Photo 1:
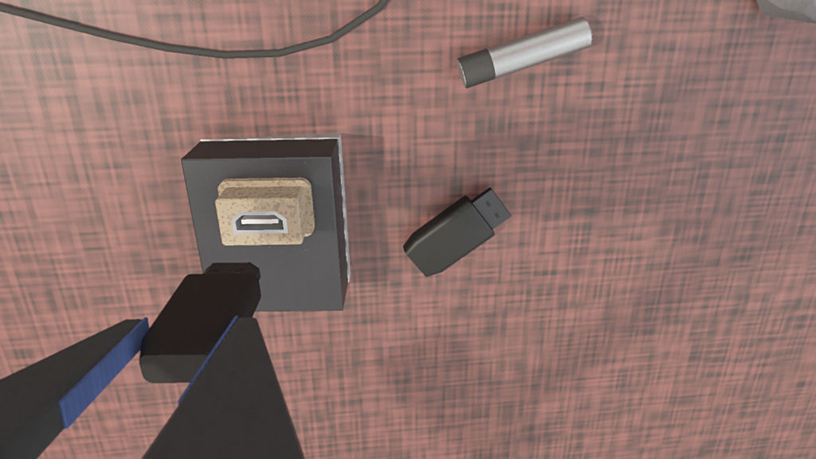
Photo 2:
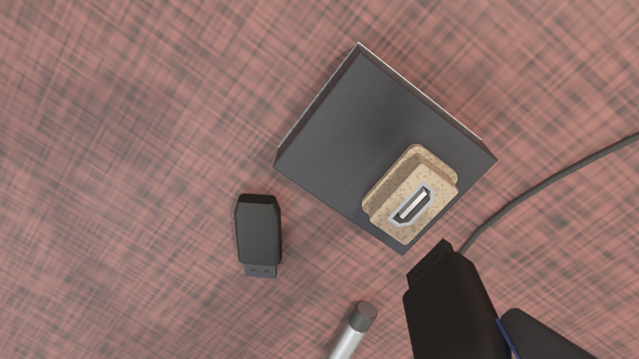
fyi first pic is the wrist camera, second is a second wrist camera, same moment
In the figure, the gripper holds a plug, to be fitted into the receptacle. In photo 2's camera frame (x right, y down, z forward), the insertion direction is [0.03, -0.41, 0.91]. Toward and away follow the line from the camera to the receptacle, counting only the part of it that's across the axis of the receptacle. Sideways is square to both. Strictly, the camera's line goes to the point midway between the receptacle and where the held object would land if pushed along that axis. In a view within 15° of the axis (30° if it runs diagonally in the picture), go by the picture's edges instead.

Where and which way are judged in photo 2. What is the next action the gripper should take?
It's lined up and straight, so guide it straight in.
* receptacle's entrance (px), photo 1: (259, 222)
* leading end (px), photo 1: (233, 269)
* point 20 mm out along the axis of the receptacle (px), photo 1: (242, 253)
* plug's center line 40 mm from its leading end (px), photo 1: (178, 368)
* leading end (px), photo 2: (430, 260)
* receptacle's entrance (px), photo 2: (413, 206)
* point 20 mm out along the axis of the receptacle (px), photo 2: (424, 240)
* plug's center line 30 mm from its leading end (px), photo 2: (458, 347)
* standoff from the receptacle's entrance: 29 mm
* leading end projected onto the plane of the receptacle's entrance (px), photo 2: (413, 206)
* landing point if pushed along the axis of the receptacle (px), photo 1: (259, 222)
